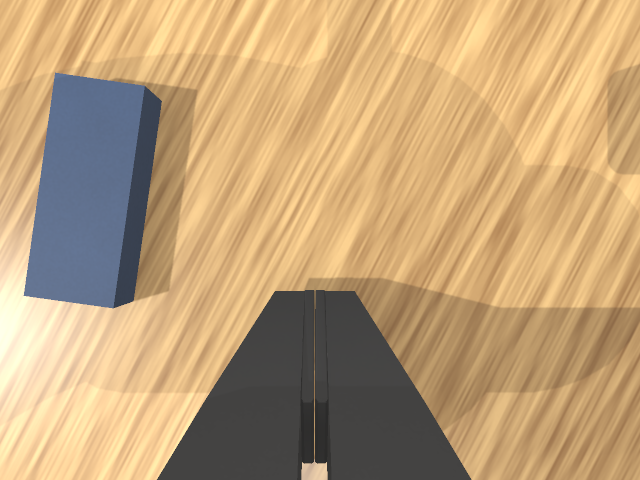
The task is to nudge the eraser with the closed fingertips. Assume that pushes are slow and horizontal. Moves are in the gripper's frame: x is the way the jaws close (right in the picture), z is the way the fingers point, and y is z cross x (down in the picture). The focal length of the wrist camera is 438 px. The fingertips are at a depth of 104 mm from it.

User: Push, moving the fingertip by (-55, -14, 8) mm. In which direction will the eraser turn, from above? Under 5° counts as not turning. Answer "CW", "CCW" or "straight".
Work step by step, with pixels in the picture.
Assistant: The push goes from (314, 318) to (78, 248).
In the picture, it goes mostly left.
The center of mass is at (96, 193).
The push's line passes below the center of mass.
Pushing left, below the center of mass, turns it clockwise.
Answer: CW
